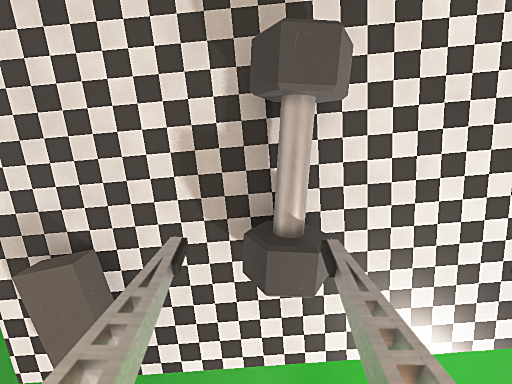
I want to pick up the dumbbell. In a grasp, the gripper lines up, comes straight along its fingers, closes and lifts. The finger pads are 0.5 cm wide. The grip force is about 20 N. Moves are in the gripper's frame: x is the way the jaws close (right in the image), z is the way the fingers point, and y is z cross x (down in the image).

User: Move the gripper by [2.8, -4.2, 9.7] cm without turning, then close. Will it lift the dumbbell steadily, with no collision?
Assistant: No.
